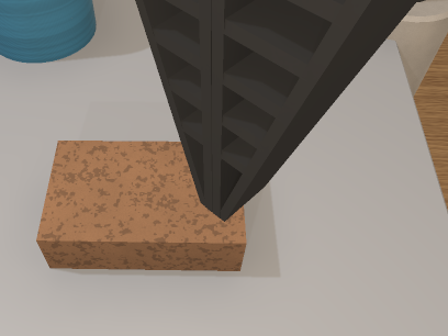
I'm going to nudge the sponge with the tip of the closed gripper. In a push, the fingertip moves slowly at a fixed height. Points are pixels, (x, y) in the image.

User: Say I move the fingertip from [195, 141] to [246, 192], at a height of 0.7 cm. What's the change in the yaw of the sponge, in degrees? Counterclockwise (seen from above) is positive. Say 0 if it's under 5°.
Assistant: -24
